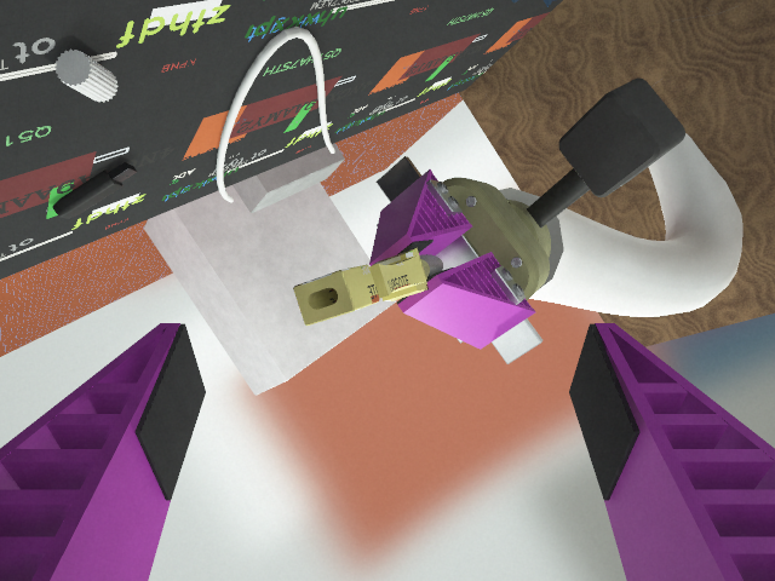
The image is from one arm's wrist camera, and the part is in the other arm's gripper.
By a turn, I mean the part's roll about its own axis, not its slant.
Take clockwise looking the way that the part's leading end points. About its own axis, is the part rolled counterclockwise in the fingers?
Yes

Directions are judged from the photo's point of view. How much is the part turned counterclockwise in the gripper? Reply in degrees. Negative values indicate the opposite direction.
-18.5

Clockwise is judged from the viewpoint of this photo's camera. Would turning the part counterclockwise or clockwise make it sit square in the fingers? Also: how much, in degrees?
Counterclockwise, 18.5 degrees

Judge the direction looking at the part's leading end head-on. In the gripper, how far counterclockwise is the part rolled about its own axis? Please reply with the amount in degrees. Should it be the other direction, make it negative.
-18.5
